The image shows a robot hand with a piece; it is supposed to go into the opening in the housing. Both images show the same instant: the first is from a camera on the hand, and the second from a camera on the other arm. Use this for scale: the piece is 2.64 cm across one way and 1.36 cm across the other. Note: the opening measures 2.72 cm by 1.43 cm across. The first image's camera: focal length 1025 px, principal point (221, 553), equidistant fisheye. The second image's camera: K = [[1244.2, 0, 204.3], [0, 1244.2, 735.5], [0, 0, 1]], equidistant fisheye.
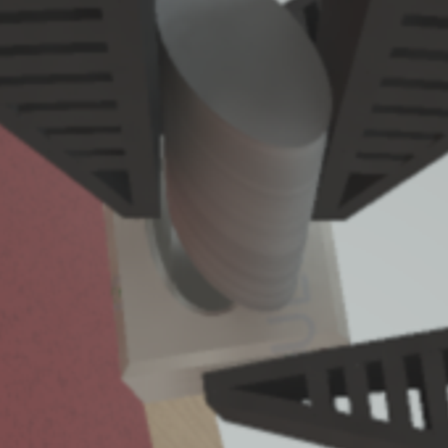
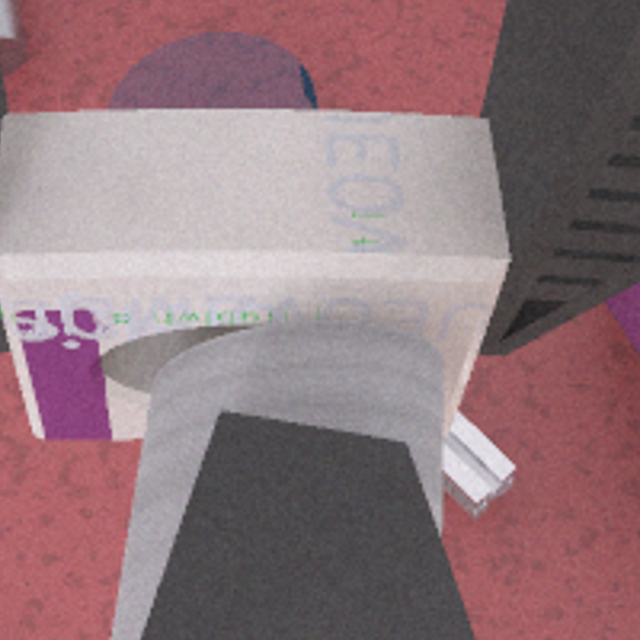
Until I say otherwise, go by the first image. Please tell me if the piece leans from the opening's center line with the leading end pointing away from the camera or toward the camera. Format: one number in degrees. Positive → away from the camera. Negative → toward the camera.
-5
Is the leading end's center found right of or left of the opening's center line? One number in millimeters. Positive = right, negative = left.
2.8
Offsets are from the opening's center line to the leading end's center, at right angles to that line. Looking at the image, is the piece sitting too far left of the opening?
No
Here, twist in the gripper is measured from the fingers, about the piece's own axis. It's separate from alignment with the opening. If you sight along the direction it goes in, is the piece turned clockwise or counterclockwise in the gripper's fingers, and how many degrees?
Counterclockwise, 28 degrees
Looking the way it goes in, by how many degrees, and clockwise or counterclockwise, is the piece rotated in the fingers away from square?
It's rotated 28° counterclockwise away from square.
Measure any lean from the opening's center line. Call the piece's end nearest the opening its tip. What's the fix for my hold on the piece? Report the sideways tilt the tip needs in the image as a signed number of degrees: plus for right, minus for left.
9°
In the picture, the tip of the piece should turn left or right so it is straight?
right
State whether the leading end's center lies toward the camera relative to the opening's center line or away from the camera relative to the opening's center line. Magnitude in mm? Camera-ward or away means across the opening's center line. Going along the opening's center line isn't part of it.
toward, 4.2 mm
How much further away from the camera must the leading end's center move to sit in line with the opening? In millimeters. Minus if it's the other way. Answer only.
4.2
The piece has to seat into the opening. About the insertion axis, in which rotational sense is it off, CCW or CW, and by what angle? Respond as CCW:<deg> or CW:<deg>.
CCW:21
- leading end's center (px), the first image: (231, 229)
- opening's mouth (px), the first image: (204, 214)
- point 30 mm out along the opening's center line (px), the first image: (167, 110)
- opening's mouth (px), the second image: (250, 374)
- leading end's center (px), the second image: (293, 375)
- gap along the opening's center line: 2.2 mm
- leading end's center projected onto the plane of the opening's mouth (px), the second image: (293, 354)
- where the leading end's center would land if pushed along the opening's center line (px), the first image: (232, 235)
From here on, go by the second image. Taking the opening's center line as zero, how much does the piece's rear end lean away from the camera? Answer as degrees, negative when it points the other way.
-9
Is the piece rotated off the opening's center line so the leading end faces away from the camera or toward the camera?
away
